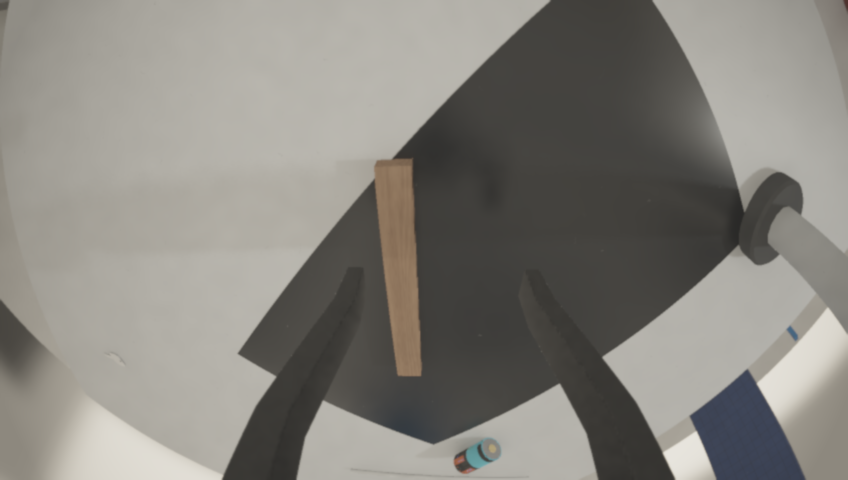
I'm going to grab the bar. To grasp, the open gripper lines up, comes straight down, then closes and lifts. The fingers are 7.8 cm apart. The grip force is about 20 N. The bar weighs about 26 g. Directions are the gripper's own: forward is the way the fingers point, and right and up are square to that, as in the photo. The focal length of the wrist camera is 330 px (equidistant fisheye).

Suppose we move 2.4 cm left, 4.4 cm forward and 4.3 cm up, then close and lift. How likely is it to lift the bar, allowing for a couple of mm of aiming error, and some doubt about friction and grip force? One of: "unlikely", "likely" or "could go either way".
likely

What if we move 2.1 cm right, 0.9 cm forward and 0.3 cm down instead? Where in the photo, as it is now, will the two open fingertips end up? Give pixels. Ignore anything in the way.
[407, 275] and [552, 276]

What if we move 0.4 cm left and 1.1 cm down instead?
[359, 298] and [509, 300]

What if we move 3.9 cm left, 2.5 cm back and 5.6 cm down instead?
[303, 381] and [441, 389]

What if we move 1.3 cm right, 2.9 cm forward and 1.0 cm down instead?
[395, 264] and [527, 265]

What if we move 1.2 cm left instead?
[341, 280] and [498, 283]

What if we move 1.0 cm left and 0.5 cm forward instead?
[347, 275] and [501, 277]

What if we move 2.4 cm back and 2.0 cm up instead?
[351, 279] and [542, 281]
